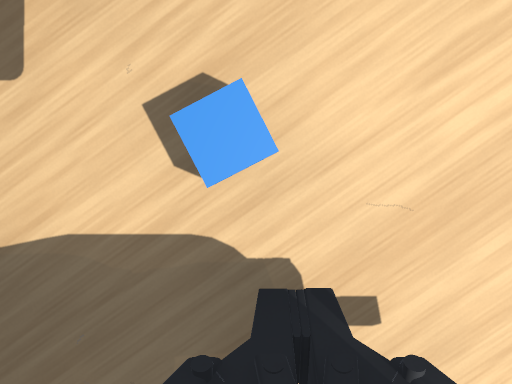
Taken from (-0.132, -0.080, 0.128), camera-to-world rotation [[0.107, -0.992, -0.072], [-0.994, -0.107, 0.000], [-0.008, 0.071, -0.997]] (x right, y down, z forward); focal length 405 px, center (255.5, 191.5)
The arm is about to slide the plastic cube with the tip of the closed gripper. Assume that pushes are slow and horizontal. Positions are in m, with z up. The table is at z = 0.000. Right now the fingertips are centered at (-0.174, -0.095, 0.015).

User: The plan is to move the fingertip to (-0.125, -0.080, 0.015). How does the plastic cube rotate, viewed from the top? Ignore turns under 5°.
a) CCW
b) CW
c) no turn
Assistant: a

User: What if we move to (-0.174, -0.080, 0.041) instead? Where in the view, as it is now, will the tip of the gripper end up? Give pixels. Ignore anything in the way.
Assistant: (238, 350)

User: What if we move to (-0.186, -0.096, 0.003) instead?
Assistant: (289, 337)
